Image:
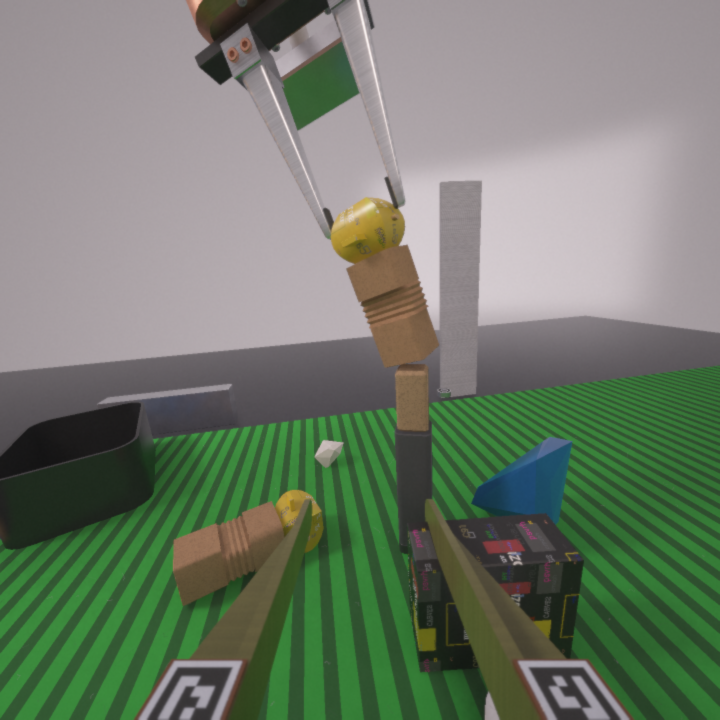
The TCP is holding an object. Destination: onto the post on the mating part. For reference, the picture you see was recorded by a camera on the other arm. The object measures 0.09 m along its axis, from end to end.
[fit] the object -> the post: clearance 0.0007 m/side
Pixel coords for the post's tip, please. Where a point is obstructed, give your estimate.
(412, 367)

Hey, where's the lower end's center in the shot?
(412, 356)

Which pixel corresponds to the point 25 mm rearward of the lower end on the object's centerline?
(398, 317)

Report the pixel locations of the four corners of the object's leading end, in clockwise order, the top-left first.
(383, 368), (402, 353), (440, 344), (423, 360)

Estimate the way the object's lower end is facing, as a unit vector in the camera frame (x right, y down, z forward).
[0.36, 0.92, 0.17]

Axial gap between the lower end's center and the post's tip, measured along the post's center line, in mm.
5.1 mm

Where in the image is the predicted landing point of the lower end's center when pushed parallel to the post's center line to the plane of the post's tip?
(412, 364)

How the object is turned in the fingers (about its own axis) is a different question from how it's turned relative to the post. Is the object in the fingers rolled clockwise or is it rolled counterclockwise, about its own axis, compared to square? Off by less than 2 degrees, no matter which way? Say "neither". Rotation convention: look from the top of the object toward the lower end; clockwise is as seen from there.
Clockwise

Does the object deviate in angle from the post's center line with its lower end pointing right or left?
Right

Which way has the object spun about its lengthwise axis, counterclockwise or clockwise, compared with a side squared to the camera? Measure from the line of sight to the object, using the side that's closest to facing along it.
Clockwise

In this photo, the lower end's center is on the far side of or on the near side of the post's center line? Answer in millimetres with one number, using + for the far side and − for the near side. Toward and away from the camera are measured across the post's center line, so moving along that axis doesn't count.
6.0

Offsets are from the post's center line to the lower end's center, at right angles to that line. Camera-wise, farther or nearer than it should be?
Farther

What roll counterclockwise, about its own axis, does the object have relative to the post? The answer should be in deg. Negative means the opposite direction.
-20.4
